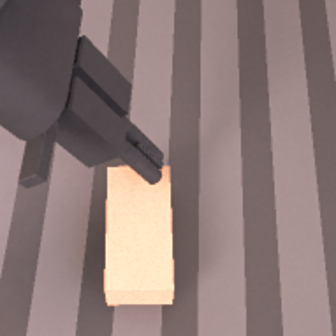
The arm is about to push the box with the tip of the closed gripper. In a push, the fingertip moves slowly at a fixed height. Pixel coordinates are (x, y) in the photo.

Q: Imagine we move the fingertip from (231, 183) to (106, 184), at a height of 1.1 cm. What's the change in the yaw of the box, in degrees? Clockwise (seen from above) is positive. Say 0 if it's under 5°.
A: -52
